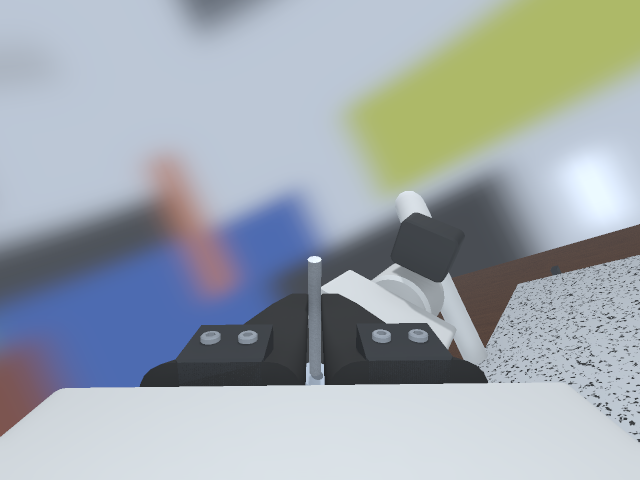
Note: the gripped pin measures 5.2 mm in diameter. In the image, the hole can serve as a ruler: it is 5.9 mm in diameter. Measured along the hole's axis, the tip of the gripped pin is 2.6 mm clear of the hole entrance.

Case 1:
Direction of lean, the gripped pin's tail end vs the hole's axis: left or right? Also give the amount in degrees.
Left, 14 deg
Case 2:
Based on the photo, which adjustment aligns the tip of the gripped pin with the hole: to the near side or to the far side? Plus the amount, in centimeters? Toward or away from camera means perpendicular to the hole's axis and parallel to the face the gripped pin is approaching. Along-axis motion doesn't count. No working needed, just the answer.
Far side, 0.1 cm
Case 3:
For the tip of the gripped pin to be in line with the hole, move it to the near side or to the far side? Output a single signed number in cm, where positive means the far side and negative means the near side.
0.1
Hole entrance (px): (317,374)
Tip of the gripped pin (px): (315,371)
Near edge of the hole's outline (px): (315,379)
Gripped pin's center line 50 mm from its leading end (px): (314,279)
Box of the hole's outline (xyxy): [310, 369, 323, 379]
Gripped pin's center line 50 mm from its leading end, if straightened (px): (344,283)
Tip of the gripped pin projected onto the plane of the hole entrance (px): (313,375)
